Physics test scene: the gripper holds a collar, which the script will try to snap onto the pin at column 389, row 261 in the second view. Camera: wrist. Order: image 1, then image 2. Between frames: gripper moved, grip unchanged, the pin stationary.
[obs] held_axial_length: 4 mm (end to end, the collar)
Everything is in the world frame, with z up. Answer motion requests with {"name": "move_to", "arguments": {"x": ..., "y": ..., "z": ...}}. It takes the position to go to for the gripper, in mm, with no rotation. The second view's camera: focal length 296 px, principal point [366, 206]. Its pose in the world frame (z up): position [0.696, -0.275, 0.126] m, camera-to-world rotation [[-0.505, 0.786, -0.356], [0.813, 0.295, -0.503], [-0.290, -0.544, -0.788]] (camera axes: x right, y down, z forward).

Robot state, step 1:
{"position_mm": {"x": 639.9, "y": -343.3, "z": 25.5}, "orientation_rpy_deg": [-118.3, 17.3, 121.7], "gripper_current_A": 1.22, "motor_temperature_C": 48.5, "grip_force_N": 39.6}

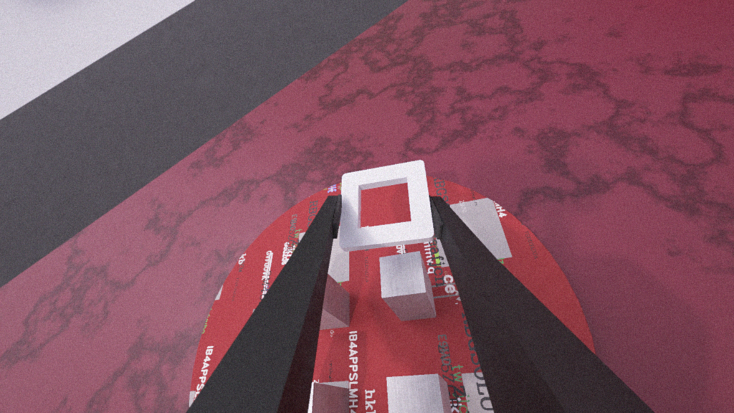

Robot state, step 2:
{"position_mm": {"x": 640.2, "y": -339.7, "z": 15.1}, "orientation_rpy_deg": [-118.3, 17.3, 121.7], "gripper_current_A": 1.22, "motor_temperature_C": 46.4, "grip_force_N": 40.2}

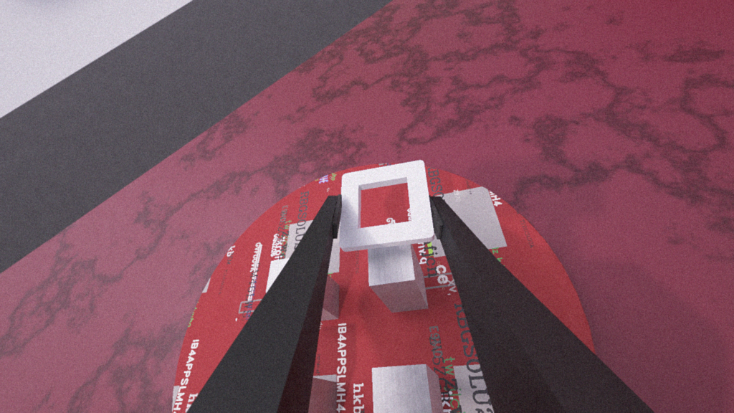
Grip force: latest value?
40.2 N
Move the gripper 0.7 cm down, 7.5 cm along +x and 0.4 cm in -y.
{"name": "move_to", "arguments": {"x": 715.2, "y": -343.7, "z": 8.1}}
